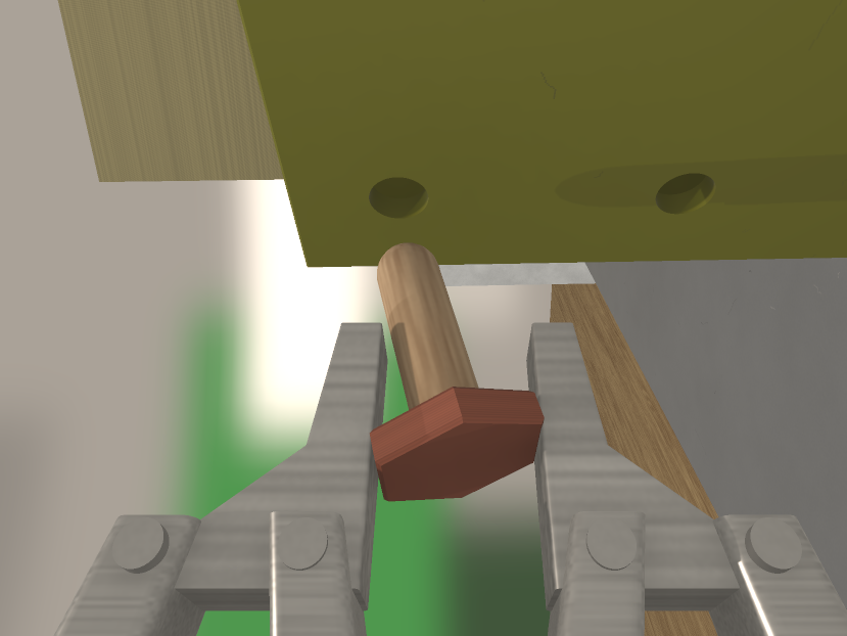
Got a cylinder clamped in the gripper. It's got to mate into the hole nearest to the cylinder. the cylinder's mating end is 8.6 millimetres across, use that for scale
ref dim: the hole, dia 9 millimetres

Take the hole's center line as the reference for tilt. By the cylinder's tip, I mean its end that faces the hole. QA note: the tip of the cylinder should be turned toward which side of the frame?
Right
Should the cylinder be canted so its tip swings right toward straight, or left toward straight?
Right
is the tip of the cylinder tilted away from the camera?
yes
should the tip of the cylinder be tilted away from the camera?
no
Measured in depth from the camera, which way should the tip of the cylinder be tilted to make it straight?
Toward the camera
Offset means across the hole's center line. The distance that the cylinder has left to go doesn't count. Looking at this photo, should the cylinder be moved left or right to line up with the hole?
It should be moved left.
